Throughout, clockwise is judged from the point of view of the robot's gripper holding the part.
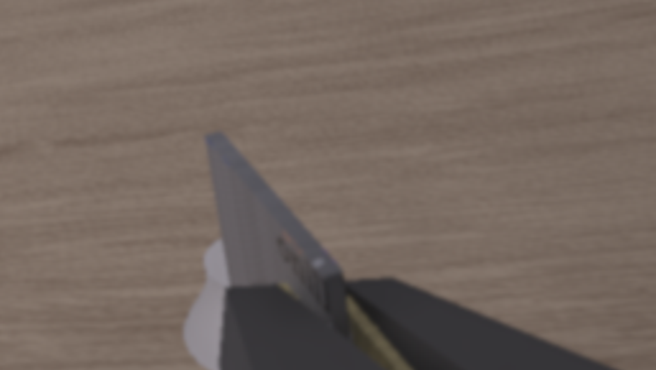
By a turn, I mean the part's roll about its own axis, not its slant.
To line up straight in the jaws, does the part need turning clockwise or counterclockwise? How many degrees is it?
clockwise, 12°
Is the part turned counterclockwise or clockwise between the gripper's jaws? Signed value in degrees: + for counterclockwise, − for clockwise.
12
